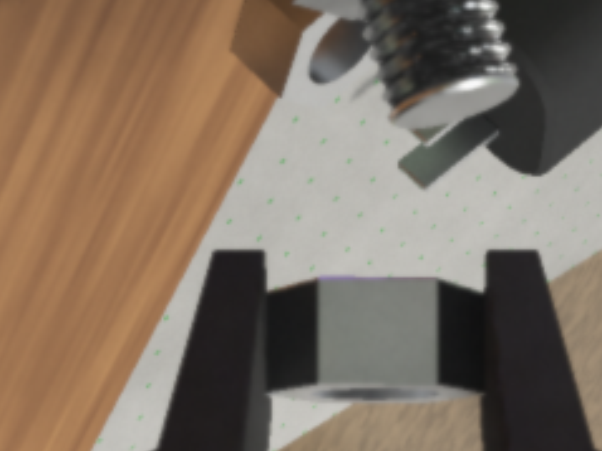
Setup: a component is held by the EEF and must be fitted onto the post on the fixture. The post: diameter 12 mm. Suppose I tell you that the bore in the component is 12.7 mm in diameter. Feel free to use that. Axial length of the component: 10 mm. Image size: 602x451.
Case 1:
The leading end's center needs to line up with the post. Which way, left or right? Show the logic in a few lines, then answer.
Leading end at (375, 291), post at (455, 106)
Gap along the axis ≈ 10.2 mm
Pushed straight on, it lands at (346, 194)
Its miss has a component of 128.6 px left
Scale that way ≈ 10.8 px/mm
Offset = 128.6 / 10.8 = 11.9 mm
So: right

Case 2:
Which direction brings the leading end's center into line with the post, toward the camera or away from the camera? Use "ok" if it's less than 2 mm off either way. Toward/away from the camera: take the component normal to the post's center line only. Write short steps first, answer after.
Leading end at (375, 291), post at (455, 106)
Gap along the axis ≈ 10.2 mm
Pushed straight on, it lands at (346, 194)
Its miss has a component of 52.4 px away from the camera
Scale that way ≈ 2.3 px/mm
Offset = 52.4 / 2.3 = 22.8 mm
So: toward
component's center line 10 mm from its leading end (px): (375, 392)
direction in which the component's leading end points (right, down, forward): [0.00, -1.00, 0.10]
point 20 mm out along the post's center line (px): (522, 328)
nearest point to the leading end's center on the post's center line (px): (489, 218)
